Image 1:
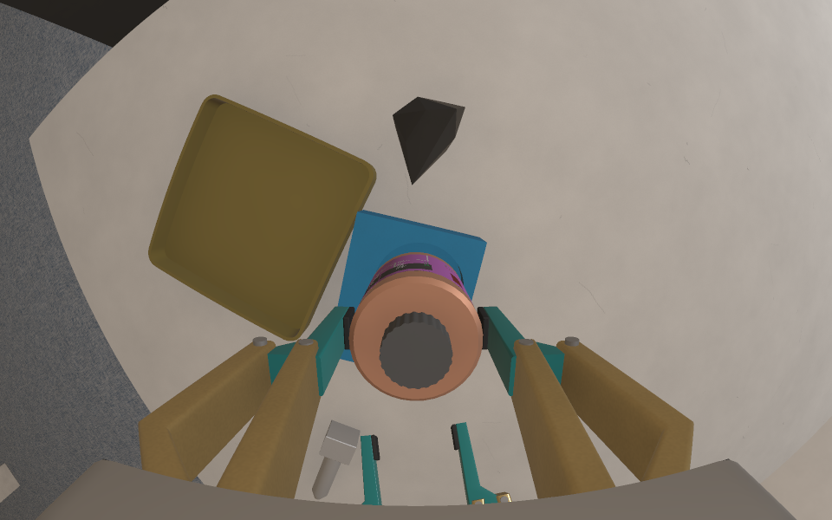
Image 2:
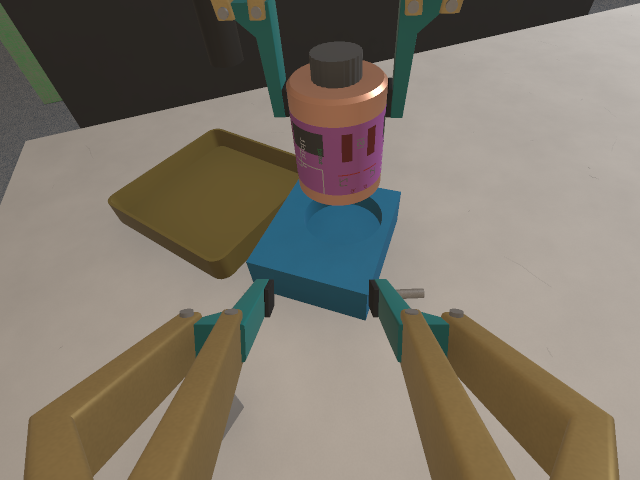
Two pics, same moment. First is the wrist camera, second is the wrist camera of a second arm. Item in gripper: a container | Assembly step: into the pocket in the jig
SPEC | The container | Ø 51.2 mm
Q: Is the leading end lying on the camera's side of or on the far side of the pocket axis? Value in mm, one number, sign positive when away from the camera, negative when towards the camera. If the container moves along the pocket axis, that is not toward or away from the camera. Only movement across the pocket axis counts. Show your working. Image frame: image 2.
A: Image 2: leading end at (339, 180), pocket at (342, 215)
Image 1: leading end at (416, 299), pocket at (418, 287)
Let g be the gap along the axis, d the offset away from image 2's camera, and s the offset to the right in image 2
s ≈ -1.5 mm
In image 2 it looks 22.2 mm out along the axis: 0.72 g + 0.7 d = 22.2
In image 1 it looks 6.3 mm out along the axis: 0.23 g - 0.97 d - 0.07 s = 6.3
Solving: g = 30.1 mm, d = 0.8 mm
Answer: 0.8
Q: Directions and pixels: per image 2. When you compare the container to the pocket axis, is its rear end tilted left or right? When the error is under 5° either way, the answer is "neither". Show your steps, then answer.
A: Leading end at (339, 180)
50 mm back along its center line: (337, 106)
If it were straight, that would be at (337, 106)
The difference has a component of 0.0 px right
At about 1.89 px/mm, that's 0.0 / 1.89 = 0.0 mm
Its rear end leans asin(0.0 / 50) = 0° that way
Answer: neither
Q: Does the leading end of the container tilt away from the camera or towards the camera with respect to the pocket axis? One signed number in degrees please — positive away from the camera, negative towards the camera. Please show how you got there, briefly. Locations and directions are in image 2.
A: Leading end at (339, 180)
50 mm back along its center line: (337, 106)
If it were straight, that would be at (337, 106)
The difference has a component of 0.0 px away from the camera
At about 0.92 px/mm, that's 0.0 / 0.92 = 0.0 mm
Its rear end leans asin(0.0 / 50) = 0° that way
Answer: 0
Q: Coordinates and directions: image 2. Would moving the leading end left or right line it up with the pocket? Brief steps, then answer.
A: Leading end at (339, 180), pocket at (342, 215)
Gap along the axis ≈ 30.2 mm
Pushed straight in, it lands at (340, 214)
Its miss has a component of 2.1 px left
Scale that way ≈ 1.43 px/mm
Offset = 2.1 / 1.43 = 1.5 mm
Answer: Right
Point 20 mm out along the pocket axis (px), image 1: (418, 295)
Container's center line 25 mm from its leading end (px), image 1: (416, 313)
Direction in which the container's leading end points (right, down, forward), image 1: [0.00, -0.16, 0.99]
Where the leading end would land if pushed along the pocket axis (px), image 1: (416, 286)
